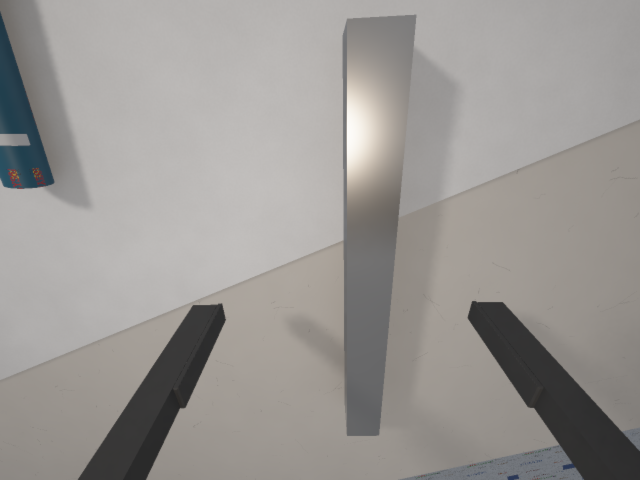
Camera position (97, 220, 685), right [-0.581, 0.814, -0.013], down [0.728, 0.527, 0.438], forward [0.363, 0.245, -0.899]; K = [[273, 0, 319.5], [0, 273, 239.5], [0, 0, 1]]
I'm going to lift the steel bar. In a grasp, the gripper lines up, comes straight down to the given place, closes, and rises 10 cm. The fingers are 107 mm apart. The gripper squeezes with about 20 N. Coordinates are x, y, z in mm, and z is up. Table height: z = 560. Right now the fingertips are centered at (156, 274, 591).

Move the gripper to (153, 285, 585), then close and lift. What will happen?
The fingers miss it, and close on air.
